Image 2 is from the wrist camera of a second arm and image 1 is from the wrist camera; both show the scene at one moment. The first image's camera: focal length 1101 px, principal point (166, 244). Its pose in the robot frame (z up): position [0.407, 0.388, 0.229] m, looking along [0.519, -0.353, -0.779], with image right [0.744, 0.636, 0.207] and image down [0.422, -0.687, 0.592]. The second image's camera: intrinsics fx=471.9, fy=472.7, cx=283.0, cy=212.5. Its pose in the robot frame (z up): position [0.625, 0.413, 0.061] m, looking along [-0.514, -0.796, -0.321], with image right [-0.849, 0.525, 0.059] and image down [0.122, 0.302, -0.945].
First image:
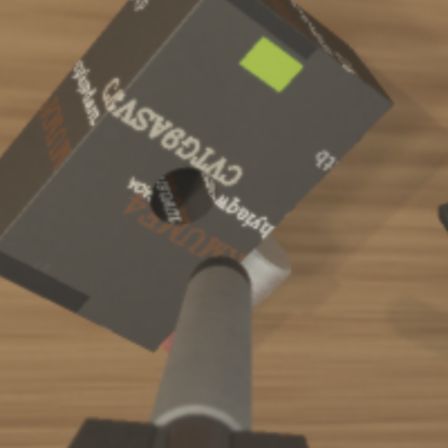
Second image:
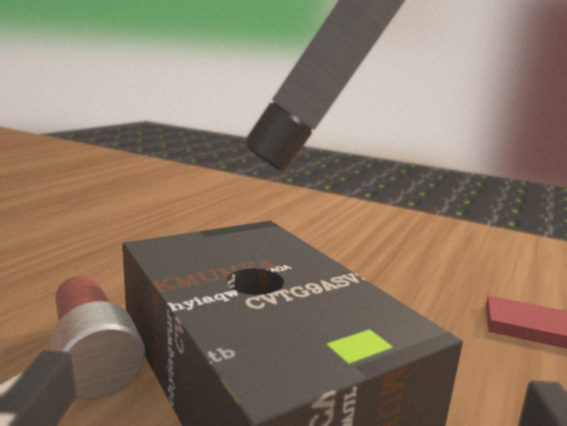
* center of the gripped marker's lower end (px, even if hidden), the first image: (220, 286)
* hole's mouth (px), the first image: (183, 196)
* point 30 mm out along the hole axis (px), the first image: (210, 264)
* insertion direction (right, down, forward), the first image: [-0.21, -0.59, 0.78]
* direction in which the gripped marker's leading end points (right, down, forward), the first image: [0.08, -0.16, 0.98]
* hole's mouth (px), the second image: (255, 280)
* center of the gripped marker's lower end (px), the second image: (263, 158)
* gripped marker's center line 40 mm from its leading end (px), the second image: (345, 38)
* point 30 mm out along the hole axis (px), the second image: (259, 189)
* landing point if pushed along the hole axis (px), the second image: (258, 281)
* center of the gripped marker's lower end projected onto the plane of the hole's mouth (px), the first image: (183, 193)
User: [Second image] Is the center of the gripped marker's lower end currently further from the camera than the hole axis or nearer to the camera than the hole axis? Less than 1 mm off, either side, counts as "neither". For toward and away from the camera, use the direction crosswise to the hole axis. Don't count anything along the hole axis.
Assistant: neither
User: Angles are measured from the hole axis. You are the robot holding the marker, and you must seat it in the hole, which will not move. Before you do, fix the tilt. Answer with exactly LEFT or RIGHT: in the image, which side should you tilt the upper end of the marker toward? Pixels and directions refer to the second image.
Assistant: LEFT
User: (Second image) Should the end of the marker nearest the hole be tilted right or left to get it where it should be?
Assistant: right
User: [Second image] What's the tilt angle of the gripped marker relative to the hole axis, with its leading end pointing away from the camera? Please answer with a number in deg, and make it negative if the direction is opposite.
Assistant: -6
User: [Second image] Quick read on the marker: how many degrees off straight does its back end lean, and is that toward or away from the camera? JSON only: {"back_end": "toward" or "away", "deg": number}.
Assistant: {"back_end": "away", "deg": 6}
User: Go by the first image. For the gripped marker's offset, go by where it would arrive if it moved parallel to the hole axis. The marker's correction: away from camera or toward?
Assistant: Away from the camera.
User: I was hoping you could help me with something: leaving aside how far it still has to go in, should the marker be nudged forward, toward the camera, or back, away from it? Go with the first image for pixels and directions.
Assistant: back
